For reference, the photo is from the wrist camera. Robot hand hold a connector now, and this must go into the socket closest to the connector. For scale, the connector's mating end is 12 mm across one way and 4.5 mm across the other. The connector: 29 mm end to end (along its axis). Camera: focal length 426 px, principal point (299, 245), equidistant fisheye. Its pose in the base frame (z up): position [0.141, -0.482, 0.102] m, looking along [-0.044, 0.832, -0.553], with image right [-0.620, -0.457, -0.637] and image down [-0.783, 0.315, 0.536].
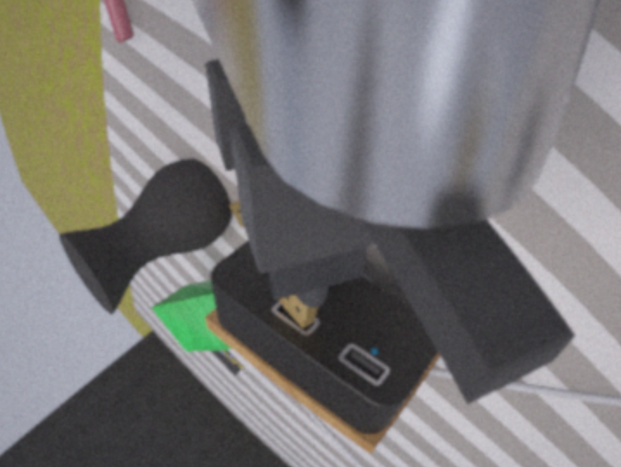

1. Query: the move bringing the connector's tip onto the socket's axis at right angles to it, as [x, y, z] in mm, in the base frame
[0.0, 0.0, 0.2]
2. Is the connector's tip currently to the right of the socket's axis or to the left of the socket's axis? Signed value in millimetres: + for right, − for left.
0.1
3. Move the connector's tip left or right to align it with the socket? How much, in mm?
0.1 mm left
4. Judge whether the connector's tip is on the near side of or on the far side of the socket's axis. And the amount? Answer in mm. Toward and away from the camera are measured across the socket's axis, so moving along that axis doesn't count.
0.1 mm to the far side
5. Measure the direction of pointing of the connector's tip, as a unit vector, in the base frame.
[-0.51, 0.86, 0.05]
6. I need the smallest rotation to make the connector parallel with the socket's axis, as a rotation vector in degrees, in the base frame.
[-3, -2, 2]
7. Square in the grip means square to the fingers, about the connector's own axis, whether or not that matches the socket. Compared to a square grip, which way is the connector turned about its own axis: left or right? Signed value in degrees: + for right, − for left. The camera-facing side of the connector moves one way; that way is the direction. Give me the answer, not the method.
18.8
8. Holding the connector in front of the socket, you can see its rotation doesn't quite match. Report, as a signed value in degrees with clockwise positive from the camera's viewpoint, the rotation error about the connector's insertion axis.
+13.4 degrees
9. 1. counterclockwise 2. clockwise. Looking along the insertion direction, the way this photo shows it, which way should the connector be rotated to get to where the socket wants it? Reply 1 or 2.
1
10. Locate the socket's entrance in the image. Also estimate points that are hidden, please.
(295, 316)
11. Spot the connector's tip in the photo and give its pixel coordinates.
(296, 311)
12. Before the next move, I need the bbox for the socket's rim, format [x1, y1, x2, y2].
[275, 300, 316, 332]
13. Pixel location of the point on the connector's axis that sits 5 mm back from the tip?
(298, 301)
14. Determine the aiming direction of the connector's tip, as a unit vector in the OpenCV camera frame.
[-0.11, 0.70, 0.71]
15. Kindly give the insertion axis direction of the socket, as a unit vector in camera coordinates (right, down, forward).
[-0.05, 0.69, 0.72]
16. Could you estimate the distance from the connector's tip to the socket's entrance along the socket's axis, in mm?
2.5
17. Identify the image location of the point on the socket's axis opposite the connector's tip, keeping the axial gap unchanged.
(296, 311)
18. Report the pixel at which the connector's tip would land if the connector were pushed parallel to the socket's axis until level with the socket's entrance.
(296, 315)
